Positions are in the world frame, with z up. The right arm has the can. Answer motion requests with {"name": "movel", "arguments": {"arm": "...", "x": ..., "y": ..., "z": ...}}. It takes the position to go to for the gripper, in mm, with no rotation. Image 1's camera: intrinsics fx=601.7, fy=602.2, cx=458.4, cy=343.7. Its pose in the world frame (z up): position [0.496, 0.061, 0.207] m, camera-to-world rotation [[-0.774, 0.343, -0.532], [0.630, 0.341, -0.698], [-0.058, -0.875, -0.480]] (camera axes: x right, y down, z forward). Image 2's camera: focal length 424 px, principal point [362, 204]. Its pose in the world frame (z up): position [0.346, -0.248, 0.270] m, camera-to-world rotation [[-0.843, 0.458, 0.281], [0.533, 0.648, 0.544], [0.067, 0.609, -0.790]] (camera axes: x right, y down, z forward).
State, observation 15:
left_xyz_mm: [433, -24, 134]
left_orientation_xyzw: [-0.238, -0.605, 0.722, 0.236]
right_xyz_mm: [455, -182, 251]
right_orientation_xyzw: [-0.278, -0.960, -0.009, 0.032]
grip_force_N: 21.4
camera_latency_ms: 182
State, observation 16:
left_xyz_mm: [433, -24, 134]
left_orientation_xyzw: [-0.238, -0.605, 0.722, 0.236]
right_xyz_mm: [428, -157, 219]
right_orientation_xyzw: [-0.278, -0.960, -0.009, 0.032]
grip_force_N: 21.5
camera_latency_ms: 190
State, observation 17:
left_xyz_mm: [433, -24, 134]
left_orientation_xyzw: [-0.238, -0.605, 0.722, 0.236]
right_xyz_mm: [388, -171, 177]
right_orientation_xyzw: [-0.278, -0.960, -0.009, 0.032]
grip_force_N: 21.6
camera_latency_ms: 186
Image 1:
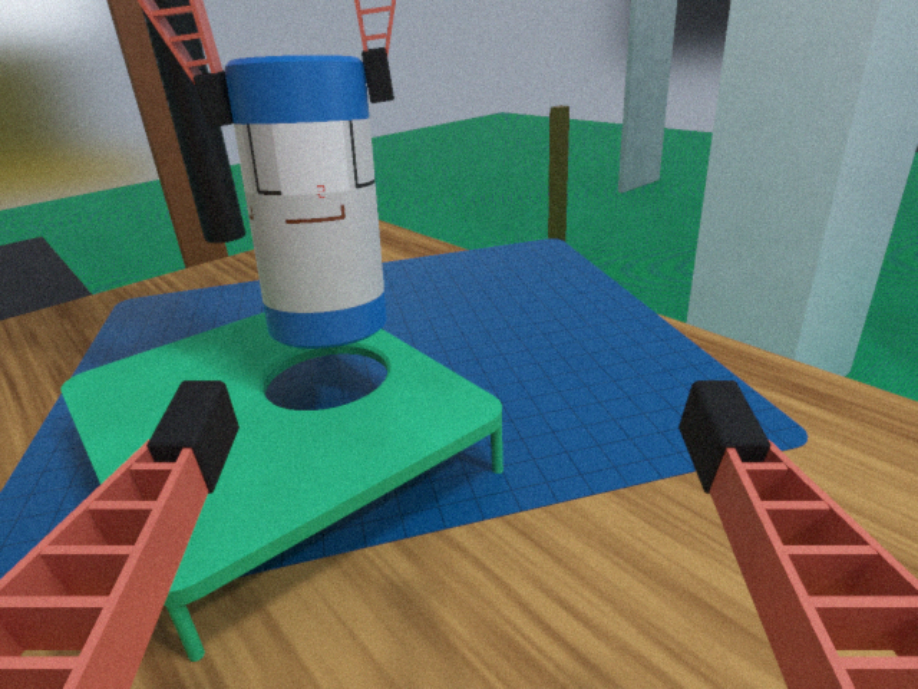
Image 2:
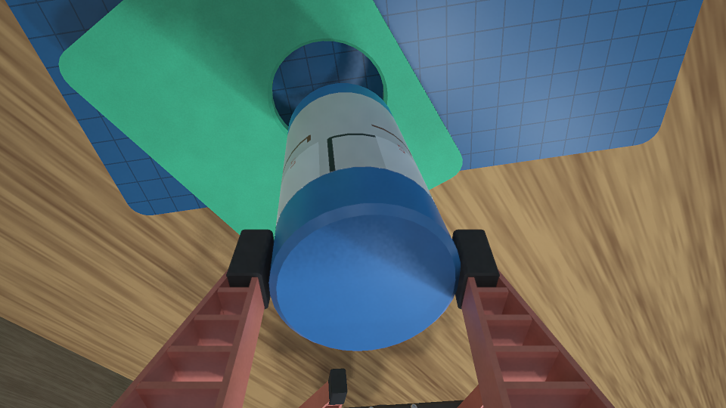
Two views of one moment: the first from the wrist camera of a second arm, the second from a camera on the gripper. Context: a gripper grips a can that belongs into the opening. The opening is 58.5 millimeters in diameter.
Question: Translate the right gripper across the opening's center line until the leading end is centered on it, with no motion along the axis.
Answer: {"name": "movel", "arguments": {"arm": "right", "x": 390, "y": -180, "z": 177}}

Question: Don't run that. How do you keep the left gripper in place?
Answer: {"name": "movel", "arguments": {"arm": "left", "x": 433, "y": -24, "z": 134}}
